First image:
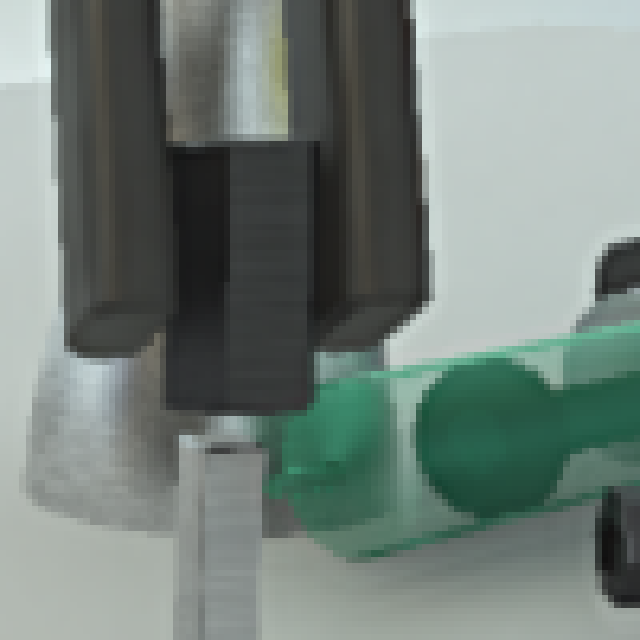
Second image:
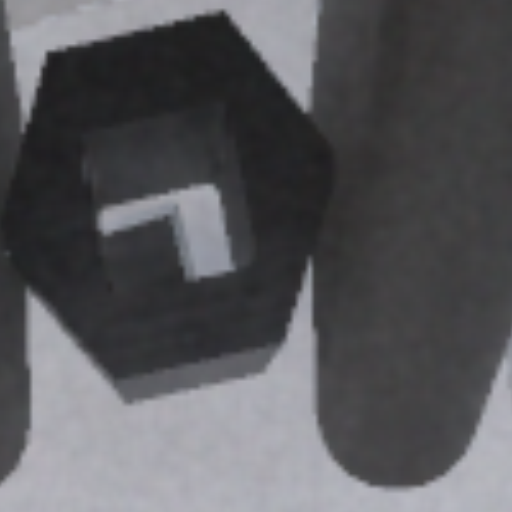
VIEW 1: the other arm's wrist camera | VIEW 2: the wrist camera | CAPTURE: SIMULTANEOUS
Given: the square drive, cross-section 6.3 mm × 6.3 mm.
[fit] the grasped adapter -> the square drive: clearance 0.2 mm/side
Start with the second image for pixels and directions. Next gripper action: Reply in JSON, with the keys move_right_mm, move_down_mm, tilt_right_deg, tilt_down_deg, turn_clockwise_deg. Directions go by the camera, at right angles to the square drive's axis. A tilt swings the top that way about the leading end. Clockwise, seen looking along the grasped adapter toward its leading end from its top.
{"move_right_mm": -1.7, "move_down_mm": 0.6, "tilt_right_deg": 1, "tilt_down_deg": 3, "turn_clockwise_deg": -4}

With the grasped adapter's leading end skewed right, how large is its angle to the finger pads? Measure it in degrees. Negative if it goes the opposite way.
0

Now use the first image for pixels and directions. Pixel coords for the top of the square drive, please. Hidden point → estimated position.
(222, 438)

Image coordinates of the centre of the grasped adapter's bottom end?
(239, 404)

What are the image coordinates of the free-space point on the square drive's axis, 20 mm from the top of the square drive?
(229, 229)

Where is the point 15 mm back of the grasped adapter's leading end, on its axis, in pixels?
(241, 246)

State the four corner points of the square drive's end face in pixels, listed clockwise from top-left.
(184, 434), (235, 431), (259, 443), (208, 446)

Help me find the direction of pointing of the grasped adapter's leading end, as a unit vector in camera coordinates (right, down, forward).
[0.02, 0.98, 0.19]

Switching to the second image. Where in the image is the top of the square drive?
(138, 275)

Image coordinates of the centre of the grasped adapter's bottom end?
(169, 261)

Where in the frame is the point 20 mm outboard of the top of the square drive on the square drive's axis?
(139, 259)

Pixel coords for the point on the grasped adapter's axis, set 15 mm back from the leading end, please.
(168, 227)

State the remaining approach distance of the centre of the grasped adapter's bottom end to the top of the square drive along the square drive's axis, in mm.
3.2 mm

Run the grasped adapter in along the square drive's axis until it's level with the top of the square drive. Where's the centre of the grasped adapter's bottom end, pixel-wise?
(168, 263)

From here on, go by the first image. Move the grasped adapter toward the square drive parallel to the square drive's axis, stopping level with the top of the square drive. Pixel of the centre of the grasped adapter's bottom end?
(238, 437)
